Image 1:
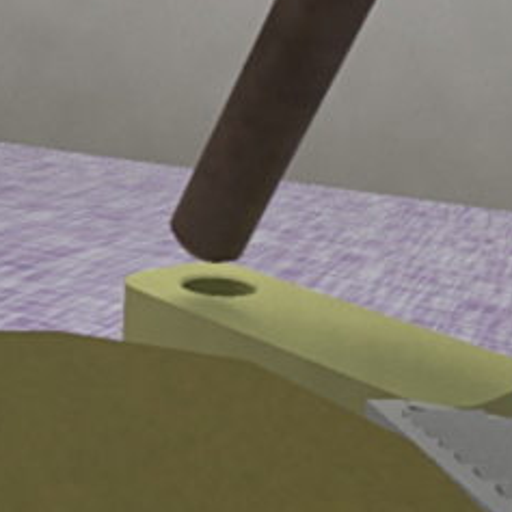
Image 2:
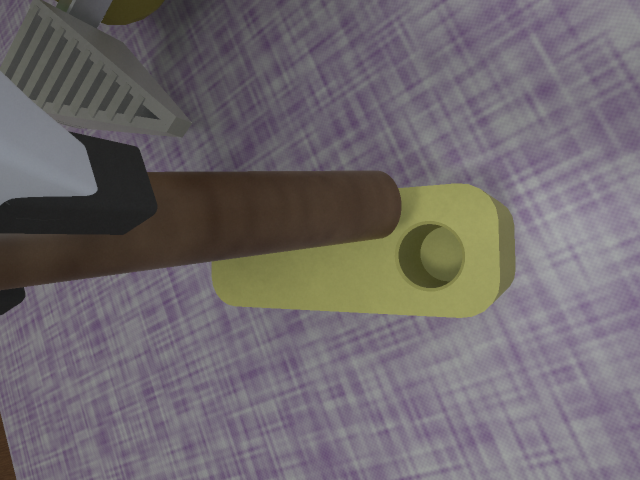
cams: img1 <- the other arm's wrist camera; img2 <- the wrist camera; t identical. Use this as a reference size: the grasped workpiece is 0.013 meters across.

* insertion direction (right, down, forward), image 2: [0.47, 0.00, 0.88]
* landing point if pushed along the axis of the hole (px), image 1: [198, 302]
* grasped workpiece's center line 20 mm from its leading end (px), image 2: [298, 210]

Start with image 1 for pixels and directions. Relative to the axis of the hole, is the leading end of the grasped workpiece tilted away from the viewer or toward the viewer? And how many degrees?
away, 15°

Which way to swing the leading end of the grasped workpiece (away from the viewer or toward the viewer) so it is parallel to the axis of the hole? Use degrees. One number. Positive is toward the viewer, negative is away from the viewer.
15
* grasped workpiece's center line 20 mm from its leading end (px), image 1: [253, 142]
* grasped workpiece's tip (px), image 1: [202, 245]

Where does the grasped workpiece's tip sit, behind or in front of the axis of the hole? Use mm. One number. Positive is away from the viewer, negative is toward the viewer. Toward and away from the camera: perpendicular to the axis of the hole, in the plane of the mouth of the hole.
-12

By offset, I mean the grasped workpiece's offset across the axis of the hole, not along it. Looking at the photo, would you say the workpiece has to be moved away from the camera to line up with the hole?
Yes
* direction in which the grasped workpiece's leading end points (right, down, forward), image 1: [-0.41, 0.81, 0.43]
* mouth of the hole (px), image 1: [219, 284]
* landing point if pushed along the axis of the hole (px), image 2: [398, 207]
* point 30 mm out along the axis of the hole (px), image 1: [230, 115]
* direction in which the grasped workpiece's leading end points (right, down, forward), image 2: [0.79, -0.10, 0.61]

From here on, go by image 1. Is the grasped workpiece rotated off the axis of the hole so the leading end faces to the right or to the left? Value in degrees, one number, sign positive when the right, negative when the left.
-20

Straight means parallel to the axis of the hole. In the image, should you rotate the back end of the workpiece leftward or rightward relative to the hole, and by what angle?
Leftward, 20°
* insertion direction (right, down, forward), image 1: [-0.07, 0.97, 0.21]
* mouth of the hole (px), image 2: [428, 256]
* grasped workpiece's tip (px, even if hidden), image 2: [382, 204]

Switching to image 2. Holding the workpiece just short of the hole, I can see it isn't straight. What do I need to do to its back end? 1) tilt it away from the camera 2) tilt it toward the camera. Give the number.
2

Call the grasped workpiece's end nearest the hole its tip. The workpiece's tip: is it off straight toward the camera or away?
Toward, by 24°.

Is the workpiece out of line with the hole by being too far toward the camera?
No
